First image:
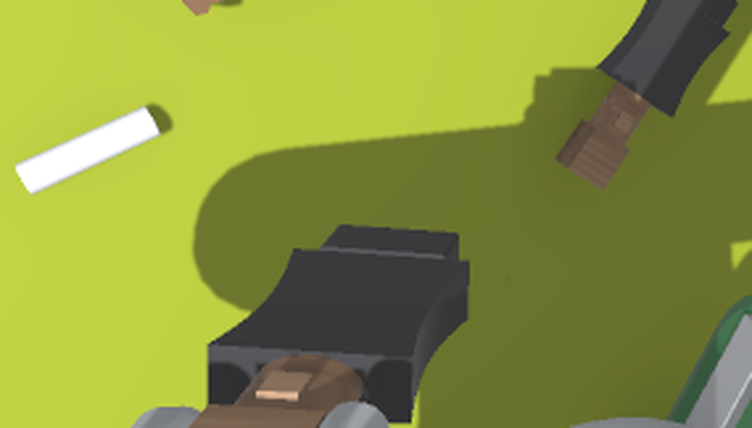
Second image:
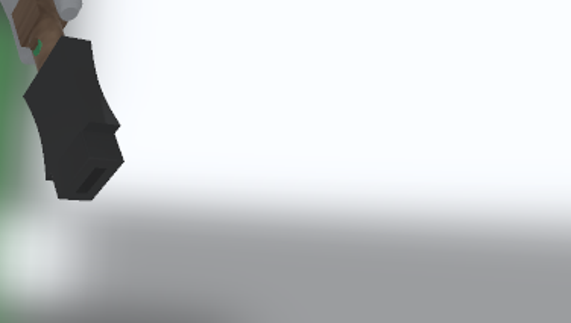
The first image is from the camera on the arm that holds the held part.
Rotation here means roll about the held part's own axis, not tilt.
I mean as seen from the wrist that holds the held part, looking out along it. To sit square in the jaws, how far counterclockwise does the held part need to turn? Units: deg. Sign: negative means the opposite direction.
5.5
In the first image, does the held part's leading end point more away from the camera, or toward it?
Away
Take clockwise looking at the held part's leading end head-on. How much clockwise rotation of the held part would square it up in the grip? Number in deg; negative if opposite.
5.5
